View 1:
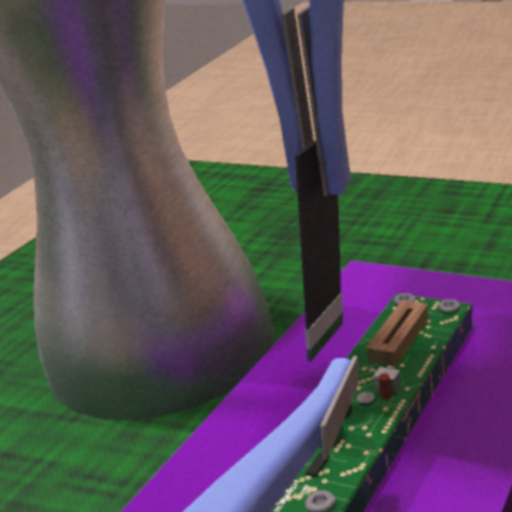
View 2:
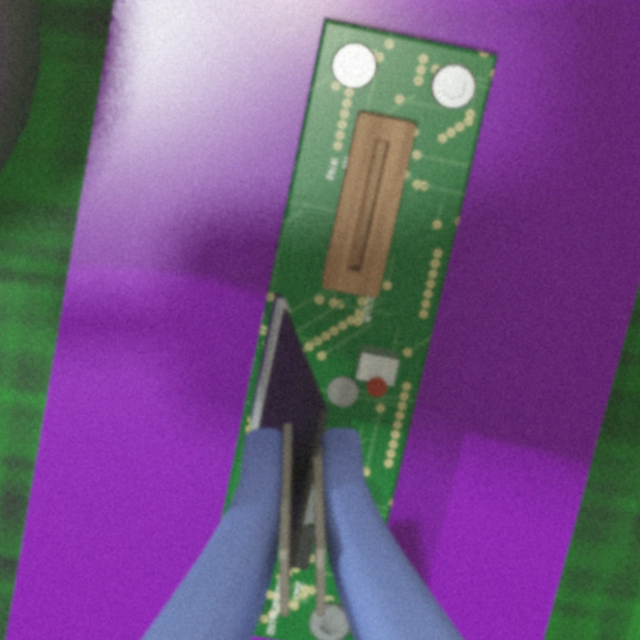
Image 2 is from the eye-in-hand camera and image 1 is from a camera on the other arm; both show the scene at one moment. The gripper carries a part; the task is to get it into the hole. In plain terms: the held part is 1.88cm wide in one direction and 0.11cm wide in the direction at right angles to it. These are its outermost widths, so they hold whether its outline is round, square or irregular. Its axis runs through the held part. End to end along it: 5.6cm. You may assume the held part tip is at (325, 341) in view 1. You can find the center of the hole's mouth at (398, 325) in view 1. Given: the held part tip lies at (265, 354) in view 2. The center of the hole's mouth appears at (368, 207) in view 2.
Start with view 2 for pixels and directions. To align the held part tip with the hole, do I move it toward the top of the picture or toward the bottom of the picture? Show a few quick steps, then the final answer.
Tip at (265, 354), hole at (368, 207)
Gap along the axis ≈ 7.3 mm
Pushed straight in, it lands at (266, 342)
Its miss has a component of 135.4 px toward the bottom of the picture
Scale that way ≈ 6.66 px/mm
Offset = 135.4 / 6.66 = 20.3 mm
Answer: up

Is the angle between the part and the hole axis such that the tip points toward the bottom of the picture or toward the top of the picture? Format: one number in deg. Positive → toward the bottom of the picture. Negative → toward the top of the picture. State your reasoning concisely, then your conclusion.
Tip at (265, 354)
50 mm back along its center line: (302, 472)
If it were straight, that would be at (255, 464)
The difference has a component of 8.7 px toward the bottom of the picture
At about 8.36 px/mm, that's 8.7 / 8.36 = 1.0 mm
Its tail end leans asin(1.0 / 50) = 1° that way, so its tip points toward the top of the picture
Answer: -1

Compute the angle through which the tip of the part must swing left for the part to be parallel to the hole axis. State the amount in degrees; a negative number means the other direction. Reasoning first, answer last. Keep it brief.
Tip at (265, 354)
50 mm back along its center line: (302, 472)
If it were straight, that would be at (255, 464)
The difference has a component of 46.5 px right
At about 8.83 px/mm, that's 46.5 / 8.83 = 5.3 mm
Its tail end leans asin(5.3 / 50) = 6° that way, so its tip points left
Answer: -6

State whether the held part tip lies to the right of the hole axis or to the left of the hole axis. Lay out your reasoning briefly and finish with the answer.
Tip at (265, 354), hole at (368, 207)
Gap along the axis ≈ 7.3 mm
Pushed straight in, it lands at (266, 342)
Its miss has a component of 101.2 px left
Scale that way ≈ 6.8 px/mm
Offset = 101.2 / 6.8 = 14.9 mm
Answer: left

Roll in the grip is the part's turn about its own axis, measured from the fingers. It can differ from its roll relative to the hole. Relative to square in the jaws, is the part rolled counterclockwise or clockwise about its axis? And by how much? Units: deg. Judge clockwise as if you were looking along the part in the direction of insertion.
12 degrees clockwise
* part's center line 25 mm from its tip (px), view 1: (321, 259)
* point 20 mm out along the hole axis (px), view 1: (391, 263)
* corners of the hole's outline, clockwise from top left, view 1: (407, 307), (413, 308), (387, 343), (381, 342)
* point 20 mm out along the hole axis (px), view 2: (374, 230)
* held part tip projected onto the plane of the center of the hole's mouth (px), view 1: (329, 364)
